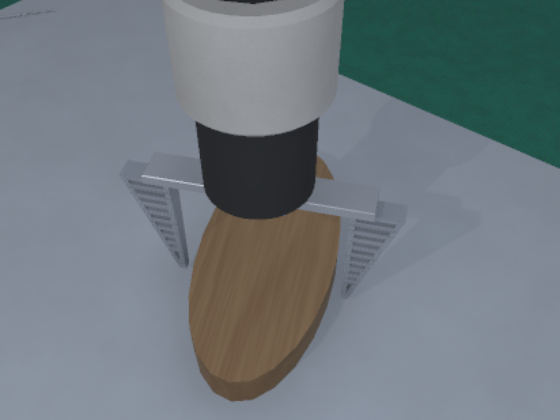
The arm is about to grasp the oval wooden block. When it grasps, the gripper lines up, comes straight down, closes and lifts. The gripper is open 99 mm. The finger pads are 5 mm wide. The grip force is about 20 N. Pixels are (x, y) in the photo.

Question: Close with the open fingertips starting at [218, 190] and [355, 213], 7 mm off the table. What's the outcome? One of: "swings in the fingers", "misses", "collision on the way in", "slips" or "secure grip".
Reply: secure grip
